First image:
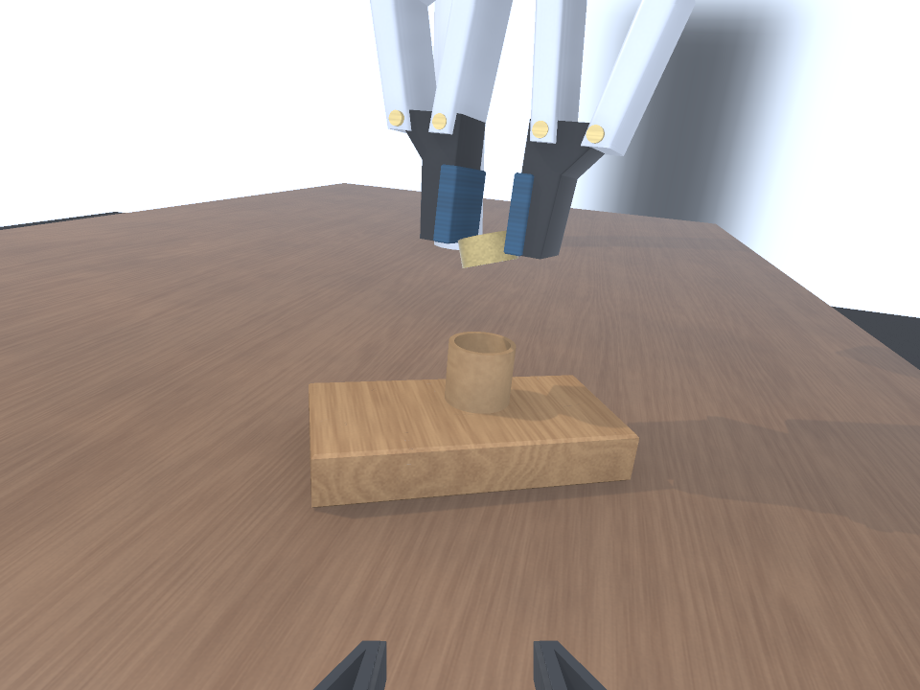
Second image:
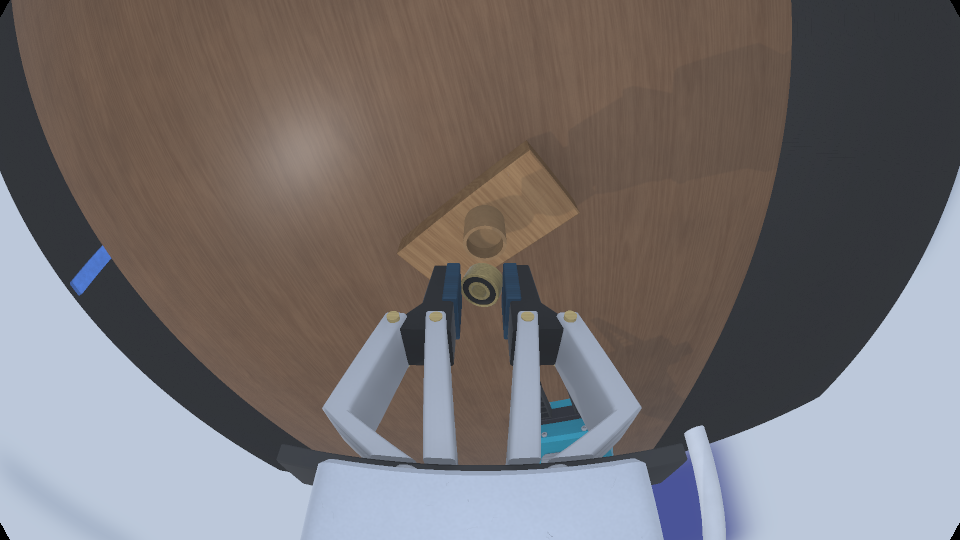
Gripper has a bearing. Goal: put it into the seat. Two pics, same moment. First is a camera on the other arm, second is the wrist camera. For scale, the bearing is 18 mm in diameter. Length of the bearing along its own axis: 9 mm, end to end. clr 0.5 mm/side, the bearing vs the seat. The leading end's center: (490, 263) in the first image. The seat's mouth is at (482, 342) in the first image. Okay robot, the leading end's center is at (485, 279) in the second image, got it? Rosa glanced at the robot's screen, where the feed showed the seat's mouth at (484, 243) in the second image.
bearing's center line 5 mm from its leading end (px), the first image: (487, 247)
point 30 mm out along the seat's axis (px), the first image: (491, 253)
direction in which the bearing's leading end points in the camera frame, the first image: [0.17, 0.98, 0.13]
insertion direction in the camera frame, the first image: [-0.08, 0.93, 0.35]
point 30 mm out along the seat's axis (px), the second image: (485, 283)
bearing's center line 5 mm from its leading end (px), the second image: (481, 286)
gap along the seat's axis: 27.0 mm
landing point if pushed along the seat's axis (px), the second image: (484, 244)
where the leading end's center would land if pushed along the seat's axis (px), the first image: (482, 343)

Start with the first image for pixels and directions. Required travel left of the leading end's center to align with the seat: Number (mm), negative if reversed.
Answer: -0.1

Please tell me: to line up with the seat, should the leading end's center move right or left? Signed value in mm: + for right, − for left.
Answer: 0.1

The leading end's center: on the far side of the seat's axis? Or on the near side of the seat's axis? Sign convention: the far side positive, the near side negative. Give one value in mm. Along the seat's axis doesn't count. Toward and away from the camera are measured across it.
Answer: -0.2

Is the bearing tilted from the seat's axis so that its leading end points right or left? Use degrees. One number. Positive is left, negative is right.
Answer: -15

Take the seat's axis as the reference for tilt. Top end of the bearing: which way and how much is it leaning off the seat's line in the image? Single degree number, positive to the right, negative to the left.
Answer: -15°

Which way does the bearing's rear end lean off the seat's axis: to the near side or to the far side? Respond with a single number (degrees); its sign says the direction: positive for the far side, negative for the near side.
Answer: 12

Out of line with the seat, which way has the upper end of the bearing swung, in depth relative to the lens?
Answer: Away from the lens

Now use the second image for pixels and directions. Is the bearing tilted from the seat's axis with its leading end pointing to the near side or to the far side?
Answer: far side

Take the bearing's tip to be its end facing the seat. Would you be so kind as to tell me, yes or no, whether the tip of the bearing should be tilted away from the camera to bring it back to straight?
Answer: No
